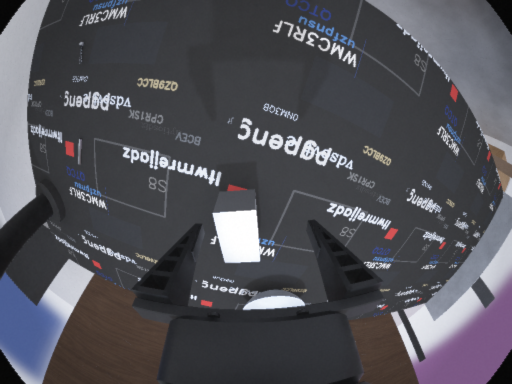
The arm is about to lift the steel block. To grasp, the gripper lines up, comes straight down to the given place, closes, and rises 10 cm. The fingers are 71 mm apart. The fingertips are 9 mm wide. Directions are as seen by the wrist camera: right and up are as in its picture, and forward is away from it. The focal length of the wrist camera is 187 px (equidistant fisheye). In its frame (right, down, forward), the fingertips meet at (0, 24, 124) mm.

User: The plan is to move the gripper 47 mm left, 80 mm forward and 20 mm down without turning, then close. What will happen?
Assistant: A finger hits the steel block on the way in.

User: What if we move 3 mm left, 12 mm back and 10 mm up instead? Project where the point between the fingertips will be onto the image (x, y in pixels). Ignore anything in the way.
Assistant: (250, 215)

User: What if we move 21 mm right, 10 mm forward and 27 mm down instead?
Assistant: (282, 259)

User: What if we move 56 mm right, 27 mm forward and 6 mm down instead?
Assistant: (320, 227)

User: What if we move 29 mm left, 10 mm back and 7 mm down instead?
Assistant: (209, 240)

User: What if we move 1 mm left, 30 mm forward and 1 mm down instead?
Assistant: (254, 222)

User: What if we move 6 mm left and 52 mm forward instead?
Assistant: (248, 217)

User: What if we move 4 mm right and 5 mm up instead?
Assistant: (260, 220)
